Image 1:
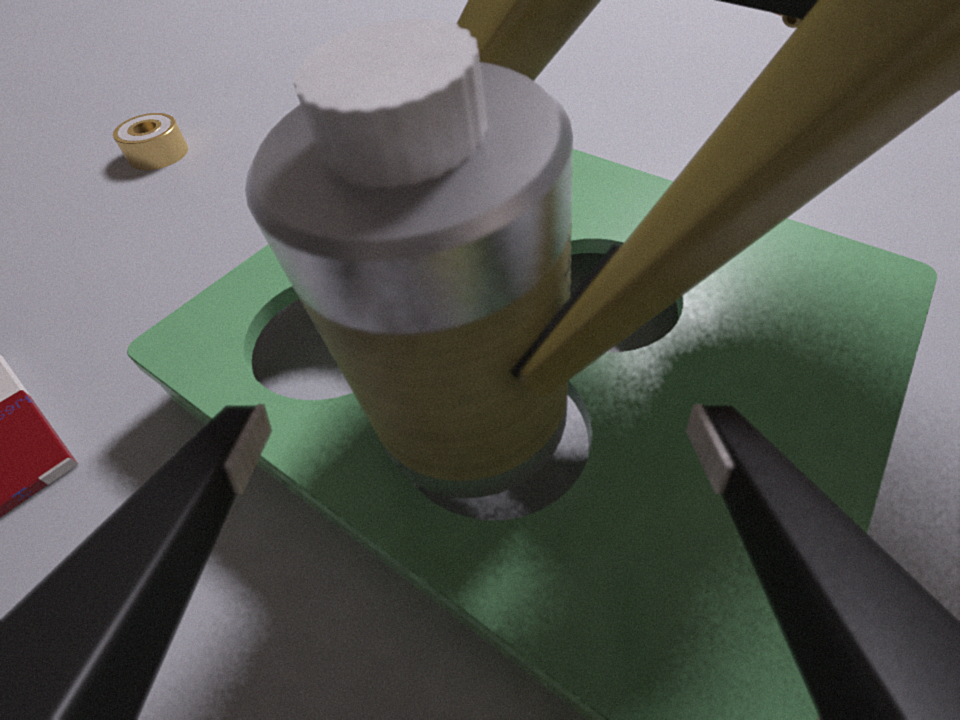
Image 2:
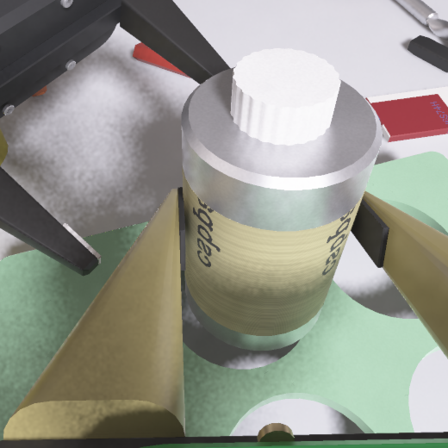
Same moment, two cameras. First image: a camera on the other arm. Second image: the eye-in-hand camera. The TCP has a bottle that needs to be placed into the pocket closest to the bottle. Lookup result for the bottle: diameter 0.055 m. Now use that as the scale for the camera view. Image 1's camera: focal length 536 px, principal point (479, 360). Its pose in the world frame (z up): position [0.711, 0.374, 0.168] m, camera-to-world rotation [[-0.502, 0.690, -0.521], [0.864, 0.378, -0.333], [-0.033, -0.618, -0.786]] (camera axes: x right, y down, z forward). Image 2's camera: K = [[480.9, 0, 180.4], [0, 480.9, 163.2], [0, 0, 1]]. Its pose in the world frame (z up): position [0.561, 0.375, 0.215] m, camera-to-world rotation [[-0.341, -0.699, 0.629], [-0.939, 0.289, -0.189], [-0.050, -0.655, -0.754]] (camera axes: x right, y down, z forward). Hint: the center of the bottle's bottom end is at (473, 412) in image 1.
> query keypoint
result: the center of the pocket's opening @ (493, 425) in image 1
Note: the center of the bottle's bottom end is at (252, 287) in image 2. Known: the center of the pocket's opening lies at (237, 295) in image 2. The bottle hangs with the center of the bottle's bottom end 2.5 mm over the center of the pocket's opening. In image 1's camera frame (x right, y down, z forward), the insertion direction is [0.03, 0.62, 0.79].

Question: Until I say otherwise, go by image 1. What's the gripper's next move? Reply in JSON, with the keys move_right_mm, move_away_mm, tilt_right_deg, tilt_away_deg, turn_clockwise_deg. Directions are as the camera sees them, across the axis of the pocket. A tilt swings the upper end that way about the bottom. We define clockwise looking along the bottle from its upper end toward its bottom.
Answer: {"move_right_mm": 5.6, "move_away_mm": -3.5, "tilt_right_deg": 5, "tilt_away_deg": 2, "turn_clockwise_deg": 0}
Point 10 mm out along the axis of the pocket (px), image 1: (492, 407)
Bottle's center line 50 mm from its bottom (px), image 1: (444, 298)
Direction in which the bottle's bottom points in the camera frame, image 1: [0.12, 0.59, 0.80]
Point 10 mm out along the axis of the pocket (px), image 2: (238, 284)
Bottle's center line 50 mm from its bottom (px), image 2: (265, 205)
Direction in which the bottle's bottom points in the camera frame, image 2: [0.02, 0.72, 0.69]
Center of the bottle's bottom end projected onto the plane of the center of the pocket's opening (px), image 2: (252, 289)
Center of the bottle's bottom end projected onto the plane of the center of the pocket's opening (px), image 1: (474, 416)

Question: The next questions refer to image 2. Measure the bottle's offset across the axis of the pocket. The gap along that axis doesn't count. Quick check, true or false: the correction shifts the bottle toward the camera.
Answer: True

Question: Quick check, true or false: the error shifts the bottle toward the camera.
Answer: False
